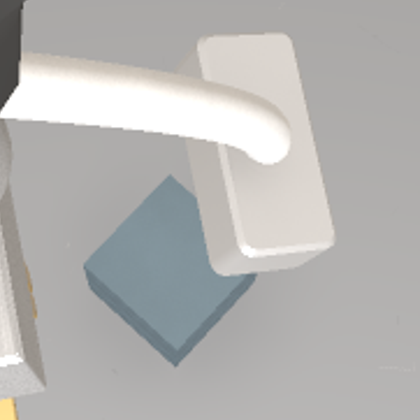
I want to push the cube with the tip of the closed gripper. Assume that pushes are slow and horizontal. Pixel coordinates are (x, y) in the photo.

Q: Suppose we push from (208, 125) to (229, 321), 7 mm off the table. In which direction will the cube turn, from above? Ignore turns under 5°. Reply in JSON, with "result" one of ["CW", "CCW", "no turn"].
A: {"result": "CW"}

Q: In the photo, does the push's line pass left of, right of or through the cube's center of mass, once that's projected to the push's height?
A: Right of it

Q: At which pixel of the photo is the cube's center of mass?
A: (172, 274)

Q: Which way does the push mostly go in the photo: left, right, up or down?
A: down
